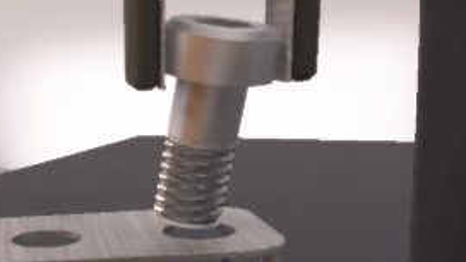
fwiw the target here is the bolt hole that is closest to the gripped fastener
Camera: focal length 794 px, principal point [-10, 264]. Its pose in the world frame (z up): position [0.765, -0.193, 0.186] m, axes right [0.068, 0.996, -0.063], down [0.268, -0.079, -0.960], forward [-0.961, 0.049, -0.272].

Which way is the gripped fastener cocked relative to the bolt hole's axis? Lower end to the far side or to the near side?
far side
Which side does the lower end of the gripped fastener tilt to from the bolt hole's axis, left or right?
left
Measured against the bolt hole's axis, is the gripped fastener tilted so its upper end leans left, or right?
right
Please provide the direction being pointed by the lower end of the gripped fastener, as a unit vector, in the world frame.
[-0.17, -0.12, -0.98]
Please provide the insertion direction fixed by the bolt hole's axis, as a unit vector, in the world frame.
[0.00, 0.00, -1.00]
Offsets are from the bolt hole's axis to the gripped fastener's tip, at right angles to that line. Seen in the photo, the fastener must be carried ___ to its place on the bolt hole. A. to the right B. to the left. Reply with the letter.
A
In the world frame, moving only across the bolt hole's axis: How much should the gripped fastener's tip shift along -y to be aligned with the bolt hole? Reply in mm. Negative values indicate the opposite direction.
-2
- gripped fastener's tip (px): [186, 218]
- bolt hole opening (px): [198, 230]
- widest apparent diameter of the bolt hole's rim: 74 px
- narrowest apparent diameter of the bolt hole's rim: 17 px
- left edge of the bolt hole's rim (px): [161, 230]
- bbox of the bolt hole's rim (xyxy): [161, 222, 235, 239]
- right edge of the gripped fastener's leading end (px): [217, 223]
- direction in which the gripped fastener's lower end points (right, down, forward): [-0.07, 0.90, 0.42]
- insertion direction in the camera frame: [0.06, 0.96, 0.27]
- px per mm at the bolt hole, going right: 3.6
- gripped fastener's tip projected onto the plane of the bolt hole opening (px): [186, 228]
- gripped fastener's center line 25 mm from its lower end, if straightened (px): [186, 132]
